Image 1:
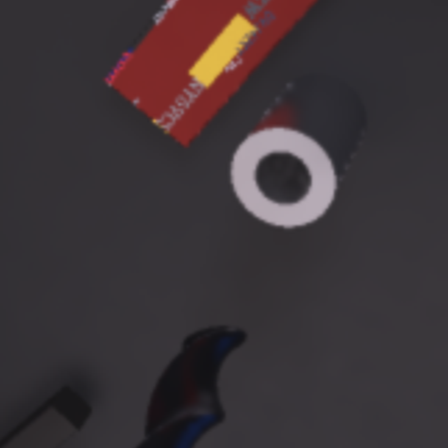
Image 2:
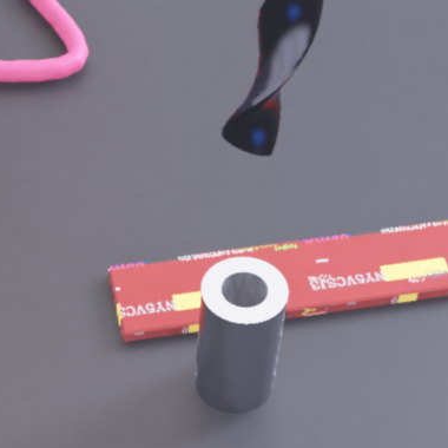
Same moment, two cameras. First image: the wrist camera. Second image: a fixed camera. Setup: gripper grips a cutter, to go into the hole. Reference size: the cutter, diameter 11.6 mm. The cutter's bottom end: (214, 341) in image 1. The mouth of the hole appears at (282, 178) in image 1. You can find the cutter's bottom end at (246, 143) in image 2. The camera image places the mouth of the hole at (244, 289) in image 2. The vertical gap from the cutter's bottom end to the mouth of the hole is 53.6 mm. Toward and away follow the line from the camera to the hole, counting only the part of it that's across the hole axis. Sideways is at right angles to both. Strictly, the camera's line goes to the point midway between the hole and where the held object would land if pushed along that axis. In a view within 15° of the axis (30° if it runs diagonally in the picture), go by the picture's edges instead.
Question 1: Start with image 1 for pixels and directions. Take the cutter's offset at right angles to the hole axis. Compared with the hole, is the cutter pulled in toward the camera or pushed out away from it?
Pushed out

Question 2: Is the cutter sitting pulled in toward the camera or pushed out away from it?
Pushed out away from the camera, 6.2 mm.

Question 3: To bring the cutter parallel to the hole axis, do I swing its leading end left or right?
right

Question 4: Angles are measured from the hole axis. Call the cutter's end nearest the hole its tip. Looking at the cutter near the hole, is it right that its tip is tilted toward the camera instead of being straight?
No
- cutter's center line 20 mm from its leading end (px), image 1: (193, 394)
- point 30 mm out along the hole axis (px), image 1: (244, 239)
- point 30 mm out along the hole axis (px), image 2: (254, 202)
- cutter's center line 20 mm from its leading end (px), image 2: (272, 65)
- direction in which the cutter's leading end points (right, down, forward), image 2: [-0.19, 0.55, 0.82]
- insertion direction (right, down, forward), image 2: [-0.01, 0.55, 0.84]
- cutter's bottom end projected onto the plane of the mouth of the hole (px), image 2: (229, 309)
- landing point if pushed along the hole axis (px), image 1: (287, 212)

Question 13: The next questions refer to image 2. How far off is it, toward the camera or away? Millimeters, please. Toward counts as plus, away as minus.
+7.0 mm

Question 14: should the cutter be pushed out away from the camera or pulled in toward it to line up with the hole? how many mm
pushed out away from the camera, 7.0 mm
